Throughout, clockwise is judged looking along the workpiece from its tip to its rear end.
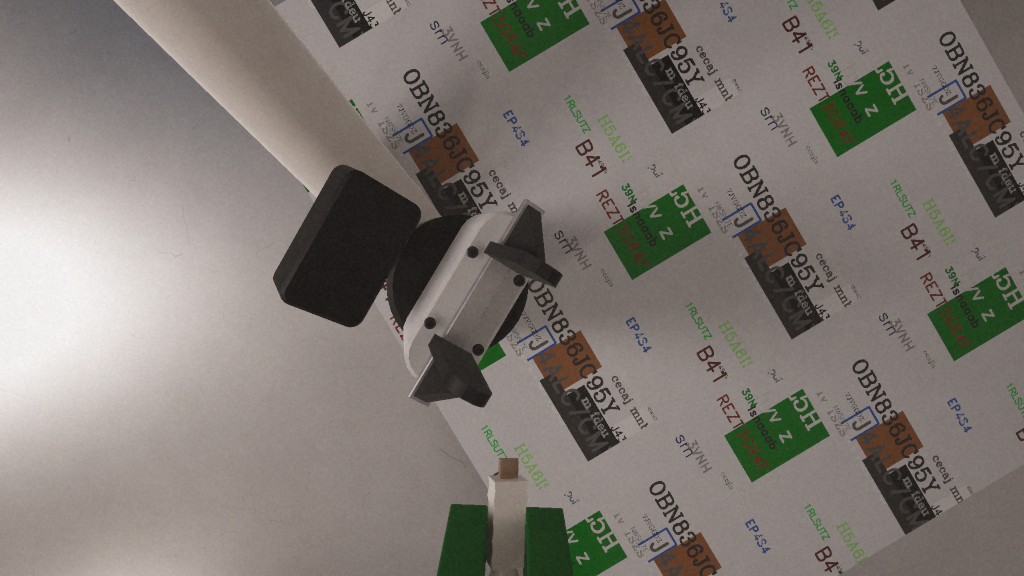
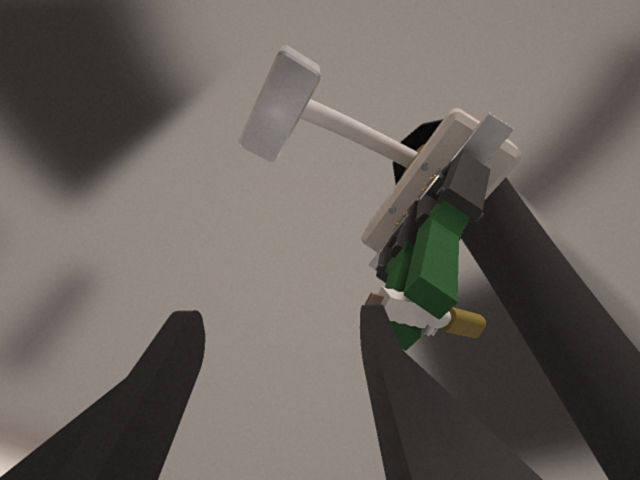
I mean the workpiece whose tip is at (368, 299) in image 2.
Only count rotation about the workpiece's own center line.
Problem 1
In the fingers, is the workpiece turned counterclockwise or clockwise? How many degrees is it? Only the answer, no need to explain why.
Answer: counterclockwise, 15.7°
